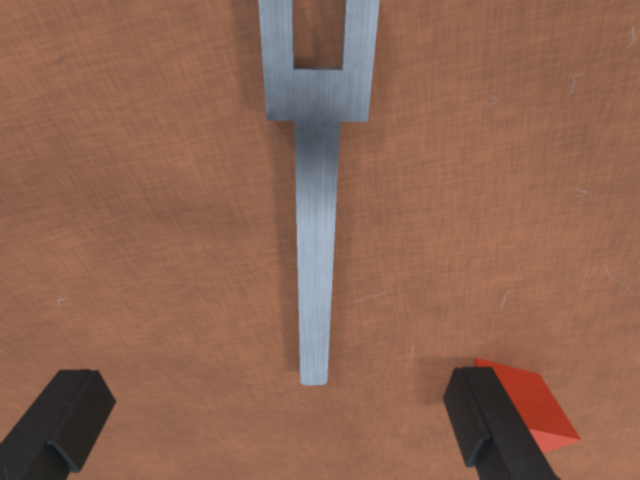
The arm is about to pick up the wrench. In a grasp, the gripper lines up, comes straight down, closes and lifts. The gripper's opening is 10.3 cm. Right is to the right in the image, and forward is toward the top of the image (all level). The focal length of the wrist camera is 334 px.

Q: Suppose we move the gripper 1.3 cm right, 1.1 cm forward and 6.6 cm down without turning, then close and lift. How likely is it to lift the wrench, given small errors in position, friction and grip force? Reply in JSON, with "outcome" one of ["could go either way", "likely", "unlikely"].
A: {"outcome": "could go either way"}

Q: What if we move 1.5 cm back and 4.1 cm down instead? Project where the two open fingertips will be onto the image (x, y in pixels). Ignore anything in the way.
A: (169, 319) and (408, 319)

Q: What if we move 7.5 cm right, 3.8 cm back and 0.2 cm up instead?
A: (350, 448) and (626, 445)

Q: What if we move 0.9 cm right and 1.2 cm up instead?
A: (118, 426) and (493, 422)

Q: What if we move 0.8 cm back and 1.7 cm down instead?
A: (140, 356) and (427, 355)

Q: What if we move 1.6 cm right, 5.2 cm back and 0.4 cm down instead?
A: (199, 454) and (456, 451)

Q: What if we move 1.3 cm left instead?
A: (65, 386) and (404, 383)
